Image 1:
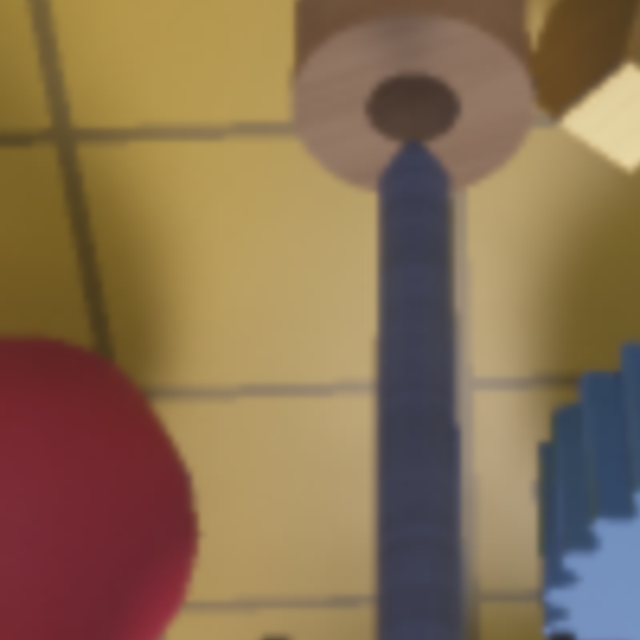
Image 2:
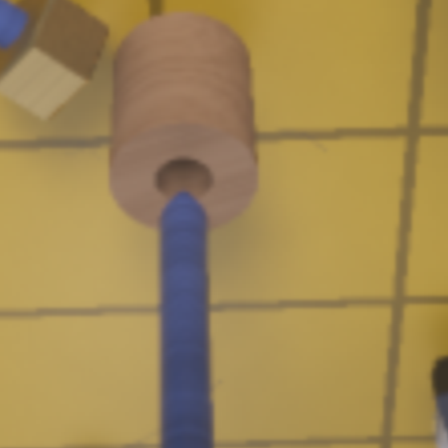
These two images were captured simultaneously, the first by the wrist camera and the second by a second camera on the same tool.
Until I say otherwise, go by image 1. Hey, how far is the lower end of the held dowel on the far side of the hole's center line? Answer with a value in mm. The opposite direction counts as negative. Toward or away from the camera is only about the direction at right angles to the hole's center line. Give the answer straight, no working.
1
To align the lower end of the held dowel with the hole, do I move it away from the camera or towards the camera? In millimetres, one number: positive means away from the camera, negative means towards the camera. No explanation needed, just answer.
-1
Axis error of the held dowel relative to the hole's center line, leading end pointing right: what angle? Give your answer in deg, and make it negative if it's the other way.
0
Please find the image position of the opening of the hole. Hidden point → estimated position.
[412, 109]
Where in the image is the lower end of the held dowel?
[414, 153]
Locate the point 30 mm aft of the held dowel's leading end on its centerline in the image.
[418, 495]
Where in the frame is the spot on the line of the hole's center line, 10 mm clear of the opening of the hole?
[414, 208]
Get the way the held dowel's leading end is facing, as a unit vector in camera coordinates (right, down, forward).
[-0.02, -0.67, 0.74]
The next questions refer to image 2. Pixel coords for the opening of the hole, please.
[183, 180]
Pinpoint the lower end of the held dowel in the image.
[183, 197]
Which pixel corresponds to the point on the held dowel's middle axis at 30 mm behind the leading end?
[186, 408]
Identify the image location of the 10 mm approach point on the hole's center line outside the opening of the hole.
[184, 241]
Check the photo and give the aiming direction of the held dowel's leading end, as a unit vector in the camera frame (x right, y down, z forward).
[-0.02, -0.66, 0.75]
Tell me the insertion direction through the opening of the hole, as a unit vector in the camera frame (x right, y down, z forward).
[-0.02, -0.66, 0.75]
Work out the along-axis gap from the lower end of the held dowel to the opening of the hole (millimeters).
4 mm
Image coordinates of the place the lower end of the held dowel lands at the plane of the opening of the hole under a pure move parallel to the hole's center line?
[183, 175]
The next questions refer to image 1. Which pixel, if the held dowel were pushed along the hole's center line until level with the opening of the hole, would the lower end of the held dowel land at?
[413, 116]
